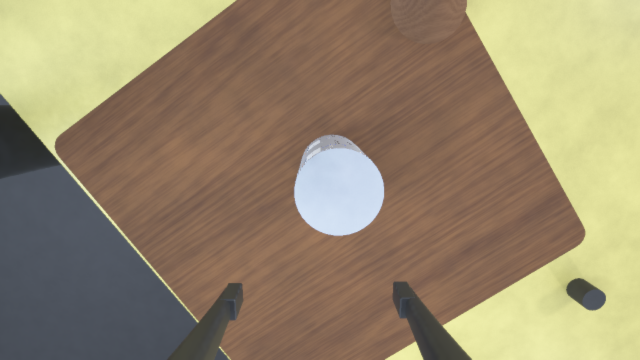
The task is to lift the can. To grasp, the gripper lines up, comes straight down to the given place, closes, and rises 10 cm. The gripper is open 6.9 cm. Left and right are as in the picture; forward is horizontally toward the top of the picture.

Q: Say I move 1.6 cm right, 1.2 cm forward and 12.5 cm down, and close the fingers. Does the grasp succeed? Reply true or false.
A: true
